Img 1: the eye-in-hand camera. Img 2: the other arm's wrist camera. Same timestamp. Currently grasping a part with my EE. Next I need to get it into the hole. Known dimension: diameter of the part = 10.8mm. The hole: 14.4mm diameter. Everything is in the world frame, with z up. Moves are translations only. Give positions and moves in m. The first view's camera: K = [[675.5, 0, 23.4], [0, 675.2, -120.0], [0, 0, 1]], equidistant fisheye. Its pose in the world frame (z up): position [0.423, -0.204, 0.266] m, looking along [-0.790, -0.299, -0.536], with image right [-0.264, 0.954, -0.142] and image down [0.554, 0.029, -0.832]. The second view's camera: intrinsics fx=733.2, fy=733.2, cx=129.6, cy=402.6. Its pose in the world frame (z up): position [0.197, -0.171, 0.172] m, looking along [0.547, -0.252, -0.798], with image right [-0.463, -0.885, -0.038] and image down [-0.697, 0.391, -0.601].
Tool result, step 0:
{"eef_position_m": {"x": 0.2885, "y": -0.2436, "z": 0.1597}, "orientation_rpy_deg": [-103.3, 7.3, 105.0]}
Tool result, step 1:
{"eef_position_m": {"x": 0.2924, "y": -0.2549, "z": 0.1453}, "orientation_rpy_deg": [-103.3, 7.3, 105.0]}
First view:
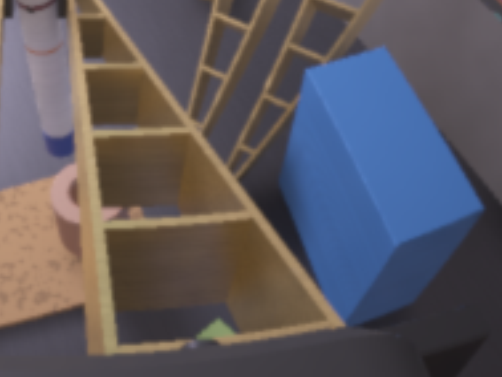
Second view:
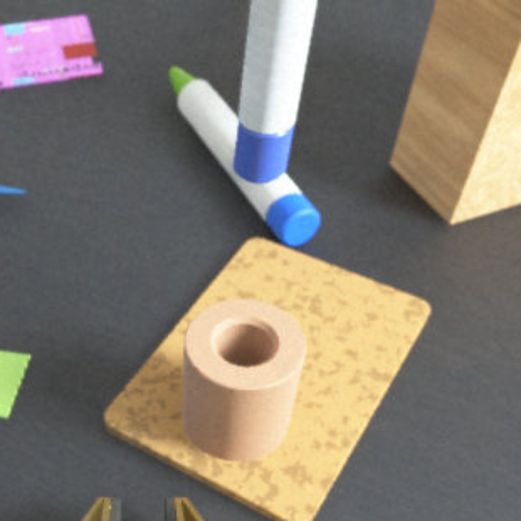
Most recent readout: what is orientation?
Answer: [-103.3, 7.3, 105.0]
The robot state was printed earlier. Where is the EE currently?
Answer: {"x": 0.2924, "y": -0.2549, "z": 0.1453}
